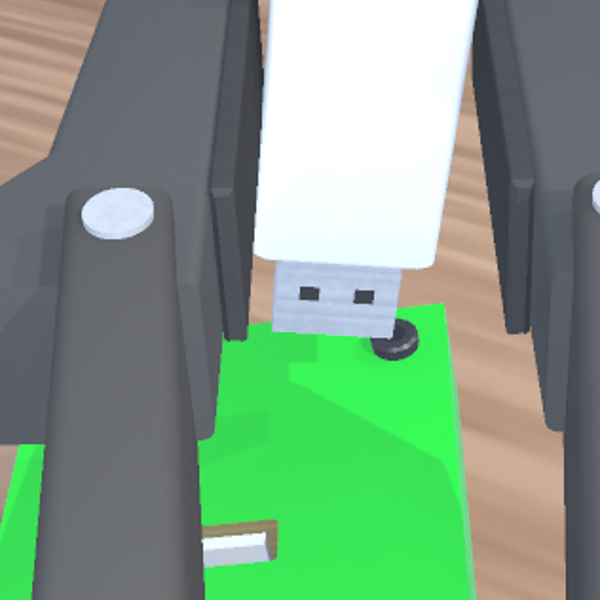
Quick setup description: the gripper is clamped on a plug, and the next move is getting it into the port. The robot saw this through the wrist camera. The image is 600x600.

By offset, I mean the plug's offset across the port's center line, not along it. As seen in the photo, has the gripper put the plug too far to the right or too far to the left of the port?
It has put it too far to the right.
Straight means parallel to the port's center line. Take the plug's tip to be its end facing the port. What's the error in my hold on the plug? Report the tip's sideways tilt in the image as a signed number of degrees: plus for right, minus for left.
-12.6°
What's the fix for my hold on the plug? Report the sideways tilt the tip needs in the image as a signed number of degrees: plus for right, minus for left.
12.6°
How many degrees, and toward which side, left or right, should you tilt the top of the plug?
12.6 degrees, left
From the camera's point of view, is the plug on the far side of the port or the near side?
The far side
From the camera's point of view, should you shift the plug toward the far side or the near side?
The near side
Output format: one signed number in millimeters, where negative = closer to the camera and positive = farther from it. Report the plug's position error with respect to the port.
15
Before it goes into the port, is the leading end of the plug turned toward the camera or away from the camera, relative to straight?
away
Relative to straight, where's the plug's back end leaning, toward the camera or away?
It's leaning toward the camera.
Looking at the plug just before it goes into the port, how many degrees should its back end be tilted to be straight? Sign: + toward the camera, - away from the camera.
-6.0°
